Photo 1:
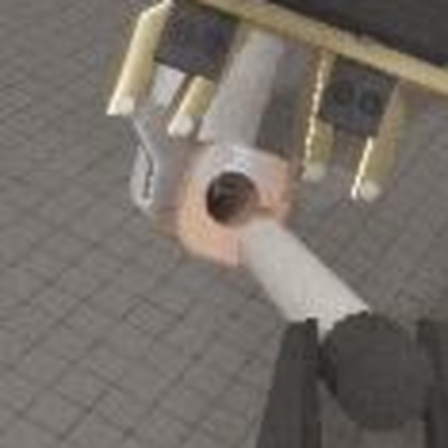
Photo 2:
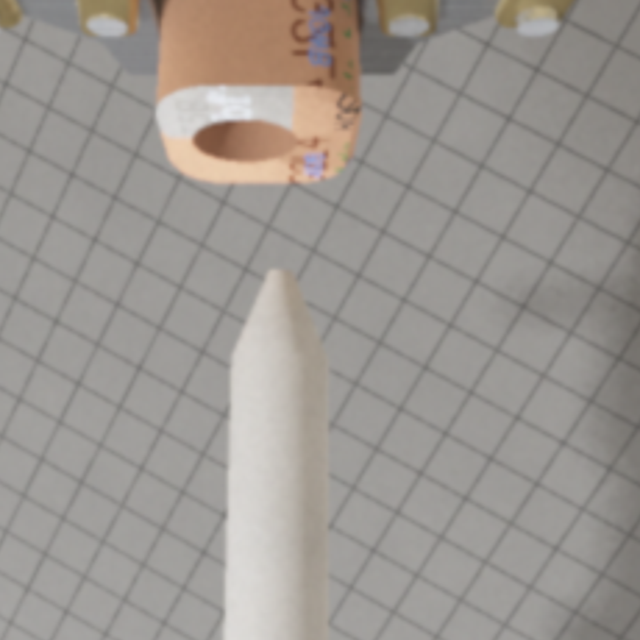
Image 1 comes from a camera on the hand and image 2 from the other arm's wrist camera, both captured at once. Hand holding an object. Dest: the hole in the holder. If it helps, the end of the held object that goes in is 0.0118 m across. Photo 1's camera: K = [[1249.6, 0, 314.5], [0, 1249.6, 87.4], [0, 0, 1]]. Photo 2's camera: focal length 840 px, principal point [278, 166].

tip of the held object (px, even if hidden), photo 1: [255, 236]
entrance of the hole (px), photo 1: [232, 199]
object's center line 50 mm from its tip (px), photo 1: [302, 288]
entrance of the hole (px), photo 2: [244, 141]
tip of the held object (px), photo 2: [280, 271]
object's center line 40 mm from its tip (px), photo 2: [276, 620]
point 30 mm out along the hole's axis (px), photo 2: [240, 383]
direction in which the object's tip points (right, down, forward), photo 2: [0.01, -0.96, 0.26]
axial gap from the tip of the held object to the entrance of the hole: 15 mm
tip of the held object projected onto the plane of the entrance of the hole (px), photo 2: [280, 161]
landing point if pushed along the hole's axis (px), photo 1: [241, 230]

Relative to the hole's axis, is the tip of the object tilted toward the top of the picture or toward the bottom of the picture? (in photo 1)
up

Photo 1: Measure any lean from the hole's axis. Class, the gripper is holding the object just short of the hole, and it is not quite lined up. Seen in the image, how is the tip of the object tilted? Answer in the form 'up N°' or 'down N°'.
up 6.5°

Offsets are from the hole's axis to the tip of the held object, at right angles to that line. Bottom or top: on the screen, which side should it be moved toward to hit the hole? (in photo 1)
top

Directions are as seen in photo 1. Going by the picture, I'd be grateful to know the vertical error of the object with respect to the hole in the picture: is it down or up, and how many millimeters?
Down, 7 mm

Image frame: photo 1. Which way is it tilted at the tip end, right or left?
right

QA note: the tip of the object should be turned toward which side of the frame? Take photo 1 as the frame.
Left

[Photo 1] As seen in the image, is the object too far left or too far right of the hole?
Too far right

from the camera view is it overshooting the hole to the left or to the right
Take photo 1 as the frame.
to the right

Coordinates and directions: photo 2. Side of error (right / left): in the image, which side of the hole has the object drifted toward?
Right

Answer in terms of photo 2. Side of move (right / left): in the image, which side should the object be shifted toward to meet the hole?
Left
